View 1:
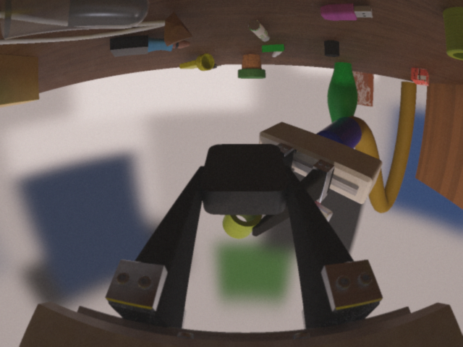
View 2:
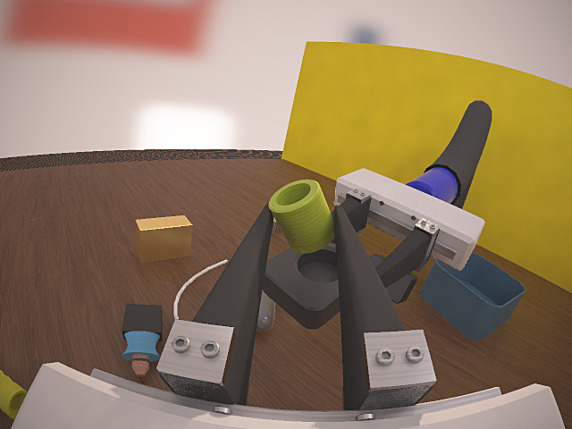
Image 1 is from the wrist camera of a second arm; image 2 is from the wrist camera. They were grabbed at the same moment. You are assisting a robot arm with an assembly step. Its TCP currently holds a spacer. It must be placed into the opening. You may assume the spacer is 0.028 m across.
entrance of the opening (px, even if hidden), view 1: (245, 193)
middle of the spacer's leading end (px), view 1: (245, 210)
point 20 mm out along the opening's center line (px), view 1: (245, 213)
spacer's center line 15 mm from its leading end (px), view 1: (241, 218)
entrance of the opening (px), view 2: (321, 262)
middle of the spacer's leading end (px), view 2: (312, 235)
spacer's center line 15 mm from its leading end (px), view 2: (302, 214)
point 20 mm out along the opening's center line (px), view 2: (324, 238)
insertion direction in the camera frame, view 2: [-0.01, 0.86, 0.52]
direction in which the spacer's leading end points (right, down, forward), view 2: [0.38, 0.79, 0.48]
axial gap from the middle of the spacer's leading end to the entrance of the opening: 28.4 mm
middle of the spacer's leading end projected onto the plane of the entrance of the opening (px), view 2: (310, 271)
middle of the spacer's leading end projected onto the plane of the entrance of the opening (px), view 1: (246, 182)
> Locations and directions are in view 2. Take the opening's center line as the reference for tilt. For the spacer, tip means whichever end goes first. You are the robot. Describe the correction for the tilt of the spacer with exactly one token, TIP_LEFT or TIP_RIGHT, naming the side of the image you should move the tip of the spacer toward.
TIP_LEFT
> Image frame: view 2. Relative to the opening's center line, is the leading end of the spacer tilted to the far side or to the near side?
far side
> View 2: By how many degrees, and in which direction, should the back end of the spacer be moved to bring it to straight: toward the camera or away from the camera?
3°, away from the camera
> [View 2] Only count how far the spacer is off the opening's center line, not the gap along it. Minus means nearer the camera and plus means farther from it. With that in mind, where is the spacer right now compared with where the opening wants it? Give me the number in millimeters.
-9.3 mm
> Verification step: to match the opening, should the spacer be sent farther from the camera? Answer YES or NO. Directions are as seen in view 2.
YES
